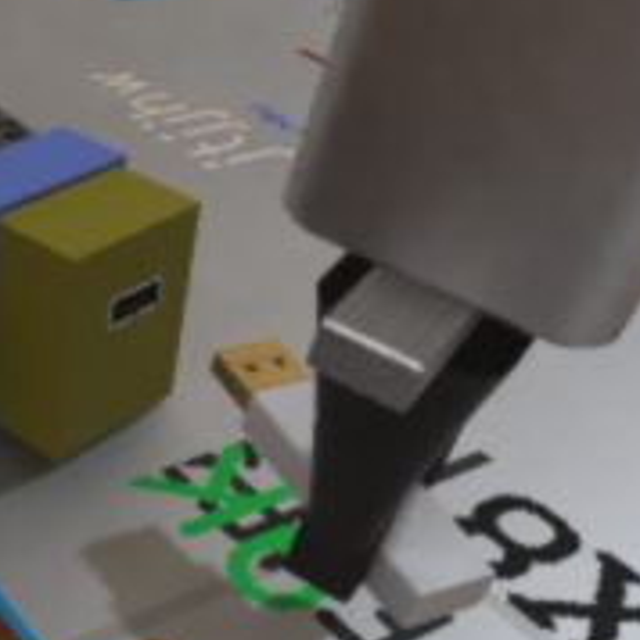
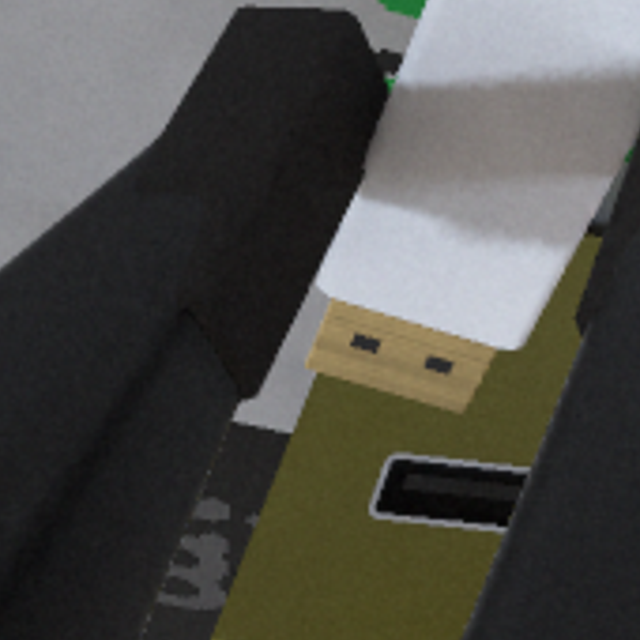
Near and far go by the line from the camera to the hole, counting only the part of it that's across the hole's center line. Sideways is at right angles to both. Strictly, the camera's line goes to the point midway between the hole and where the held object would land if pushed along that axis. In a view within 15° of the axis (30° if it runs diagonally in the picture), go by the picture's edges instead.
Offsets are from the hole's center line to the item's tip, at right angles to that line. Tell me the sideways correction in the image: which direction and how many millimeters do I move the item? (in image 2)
Right, 1.3 mm
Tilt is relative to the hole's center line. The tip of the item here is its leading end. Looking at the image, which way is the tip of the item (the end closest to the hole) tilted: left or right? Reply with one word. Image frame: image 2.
left
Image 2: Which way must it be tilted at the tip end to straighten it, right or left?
right
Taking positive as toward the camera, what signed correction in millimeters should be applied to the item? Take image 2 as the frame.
+1.3 mm
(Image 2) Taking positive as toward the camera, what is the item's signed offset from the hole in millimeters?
-1.3 mm
